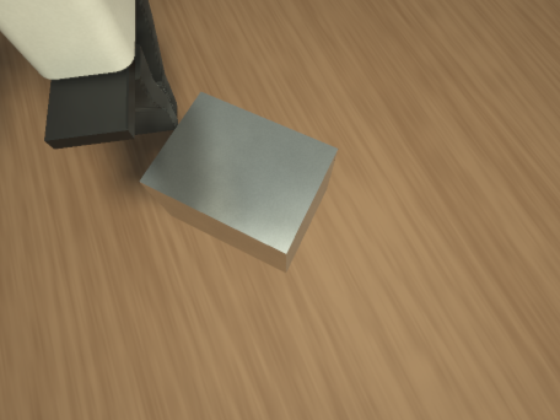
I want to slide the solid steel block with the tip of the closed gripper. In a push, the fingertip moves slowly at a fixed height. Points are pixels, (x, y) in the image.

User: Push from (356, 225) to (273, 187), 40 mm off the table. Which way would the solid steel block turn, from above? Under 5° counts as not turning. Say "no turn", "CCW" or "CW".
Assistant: no turn

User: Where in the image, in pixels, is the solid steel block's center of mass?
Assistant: (245, 185)

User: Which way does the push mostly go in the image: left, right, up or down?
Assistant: left
